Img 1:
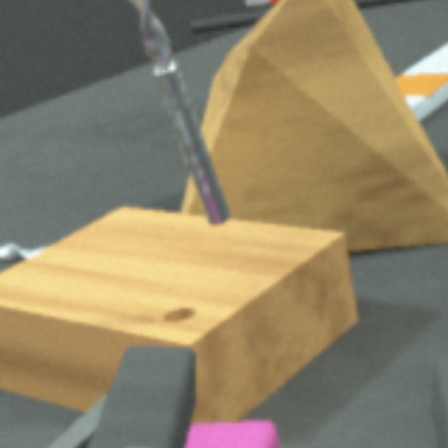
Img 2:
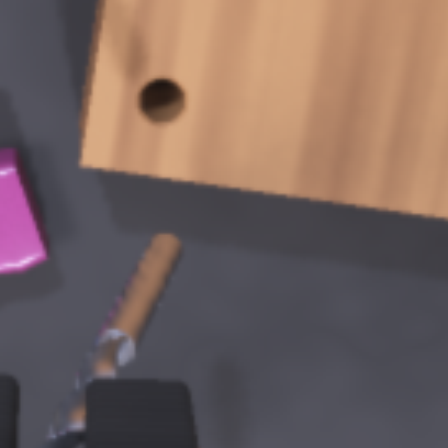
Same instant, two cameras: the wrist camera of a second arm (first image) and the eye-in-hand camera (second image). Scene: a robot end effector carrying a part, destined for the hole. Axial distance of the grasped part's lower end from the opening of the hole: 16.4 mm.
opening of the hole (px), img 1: (179, 313)
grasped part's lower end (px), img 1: (220, 220)
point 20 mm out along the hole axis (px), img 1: (156, 195)
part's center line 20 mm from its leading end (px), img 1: (178, 105)
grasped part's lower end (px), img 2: (165, 249)
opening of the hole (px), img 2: (162, 101)
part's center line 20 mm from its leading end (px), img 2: (128, 322)
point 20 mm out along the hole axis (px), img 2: (173, 157)
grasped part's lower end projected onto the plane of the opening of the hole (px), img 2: (157, 195)
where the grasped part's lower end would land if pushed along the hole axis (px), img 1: (238, 319)
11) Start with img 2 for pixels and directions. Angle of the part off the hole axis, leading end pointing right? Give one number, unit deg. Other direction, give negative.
13
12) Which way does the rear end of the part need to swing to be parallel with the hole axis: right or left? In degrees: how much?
13 degrees right
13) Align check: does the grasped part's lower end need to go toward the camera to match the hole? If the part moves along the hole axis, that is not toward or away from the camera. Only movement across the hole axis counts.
yes
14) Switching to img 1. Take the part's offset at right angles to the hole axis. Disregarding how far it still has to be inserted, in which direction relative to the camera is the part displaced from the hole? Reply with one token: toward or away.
toward
